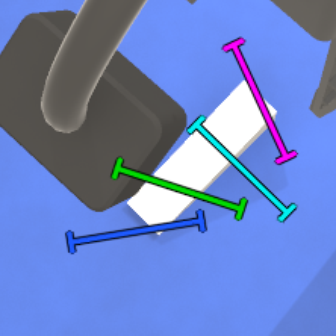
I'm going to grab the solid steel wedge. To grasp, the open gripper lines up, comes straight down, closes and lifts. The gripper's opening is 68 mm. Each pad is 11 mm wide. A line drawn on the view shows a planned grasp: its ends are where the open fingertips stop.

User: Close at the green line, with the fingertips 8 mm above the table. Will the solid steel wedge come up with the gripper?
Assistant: No
